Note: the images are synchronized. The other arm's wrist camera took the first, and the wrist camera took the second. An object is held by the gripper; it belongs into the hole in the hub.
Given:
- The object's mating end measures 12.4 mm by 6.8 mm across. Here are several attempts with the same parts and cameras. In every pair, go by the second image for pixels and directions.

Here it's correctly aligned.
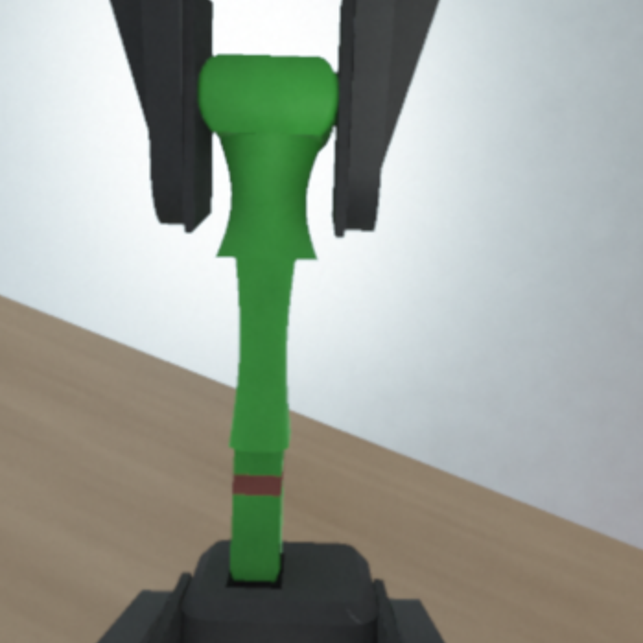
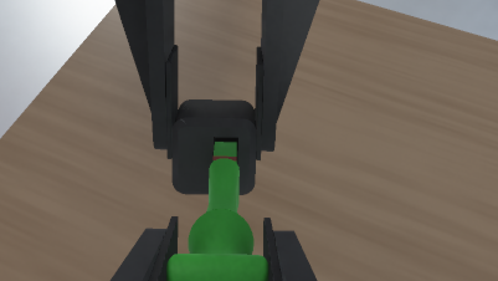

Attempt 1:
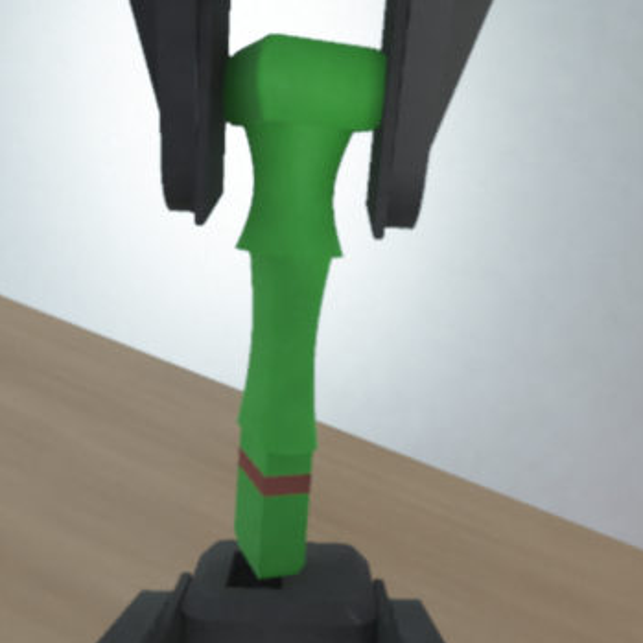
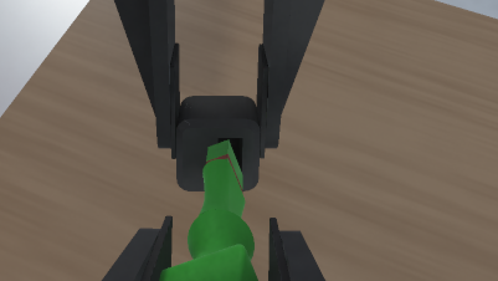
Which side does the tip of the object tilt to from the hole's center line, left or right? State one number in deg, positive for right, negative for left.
+2
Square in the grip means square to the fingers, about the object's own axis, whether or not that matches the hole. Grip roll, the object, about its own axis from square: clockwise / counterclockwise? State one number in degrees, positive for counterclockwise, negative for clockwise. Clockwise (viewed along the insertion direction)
+22
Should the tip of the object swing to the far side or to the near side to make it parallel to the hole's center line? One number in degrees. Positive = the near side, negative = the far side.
+6
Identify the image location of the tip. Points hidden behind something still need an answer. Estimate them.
[225, 158]
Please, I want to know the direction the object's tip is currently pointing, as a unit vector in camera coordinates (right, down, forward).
[0.00, -0.16, 0.99]

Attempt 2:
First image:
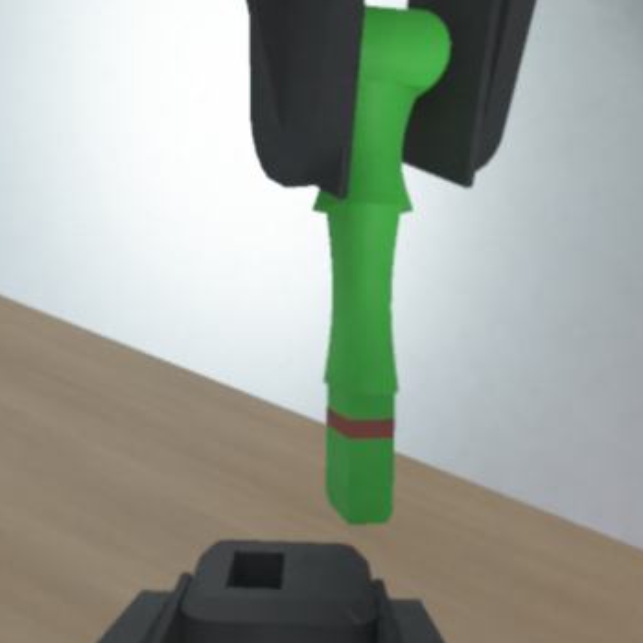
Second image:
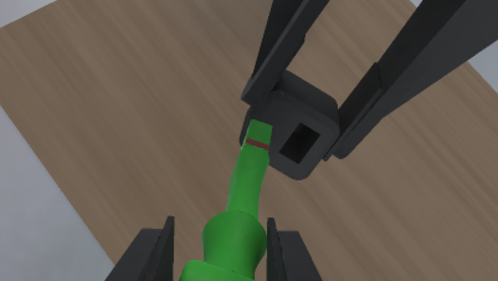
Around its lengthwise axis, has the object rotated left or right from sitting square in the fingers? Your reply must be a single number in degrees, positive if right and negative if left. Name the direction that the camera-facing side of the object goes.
+16
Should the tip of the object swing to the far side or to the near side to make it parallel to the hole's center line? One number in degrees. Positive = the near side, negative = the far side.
-2
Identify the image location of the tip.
[256, 136]
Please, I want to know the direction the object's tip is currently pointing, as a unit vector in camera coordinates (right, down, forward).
[0.14, -0.32, 0.94]

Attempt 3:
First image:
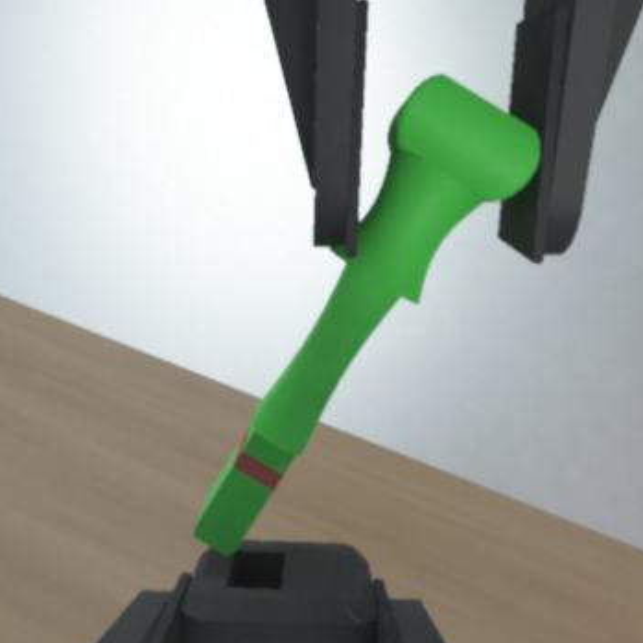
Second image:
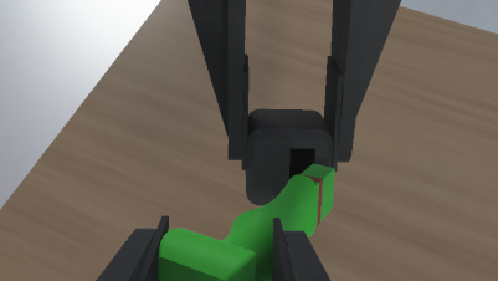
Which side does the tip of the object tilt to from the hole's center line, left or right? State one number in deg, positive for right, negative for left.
+26
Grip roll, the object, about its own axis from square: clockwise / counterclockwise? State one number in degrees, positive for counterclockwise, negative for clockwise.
-2
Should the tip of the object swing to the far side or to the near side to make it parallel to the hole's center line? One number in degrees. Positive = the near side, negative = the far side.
+16
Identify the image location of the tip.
[324, 183]
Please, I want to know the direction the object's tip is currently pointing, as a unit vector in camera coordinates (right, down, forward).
[0.48, -0.04, 0.87]
